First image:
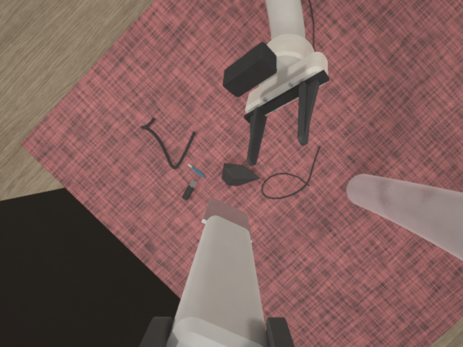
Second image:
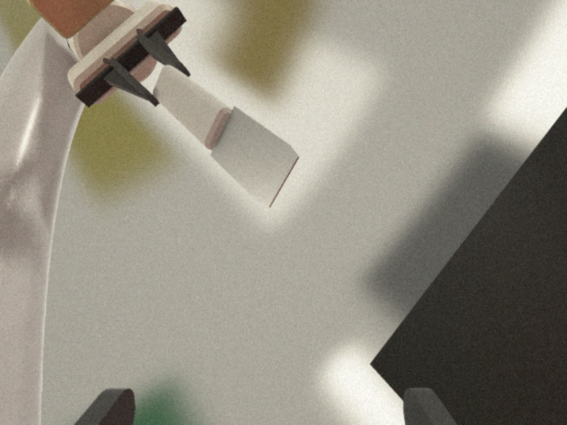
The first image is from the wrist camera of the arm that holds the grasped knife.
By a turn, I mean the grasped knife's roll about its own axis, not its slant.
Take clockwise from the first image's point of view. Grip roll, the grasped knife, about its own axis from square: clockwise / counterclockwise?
Clockwise
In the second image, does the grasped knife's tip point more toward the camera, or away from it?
Toward
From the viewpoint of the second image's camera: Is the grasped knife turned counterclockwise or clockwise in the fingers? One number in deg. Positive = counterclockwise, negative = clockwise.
25
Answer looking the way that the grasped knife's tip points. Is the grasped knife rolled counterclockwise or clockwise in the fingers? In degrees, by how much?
25 deg clockwise
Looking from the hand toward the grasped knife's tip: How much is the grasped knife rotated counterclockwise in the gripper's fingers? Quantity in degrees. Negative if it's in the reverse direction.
-25
